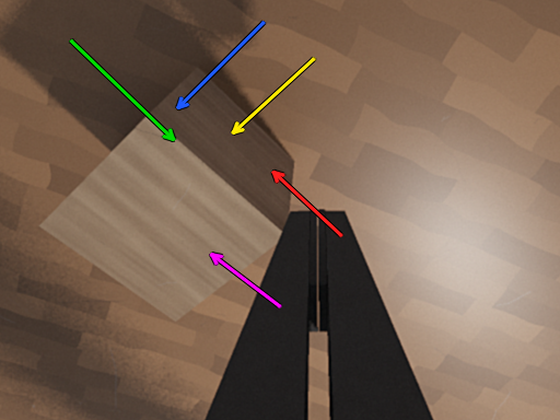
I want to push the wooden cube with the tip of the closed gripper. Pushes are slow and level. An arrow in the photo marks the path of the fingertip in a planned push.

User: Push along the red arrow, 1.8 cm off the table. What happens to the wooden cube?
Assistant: It slides, and turns counterclockwise by about 25° (seen from above).
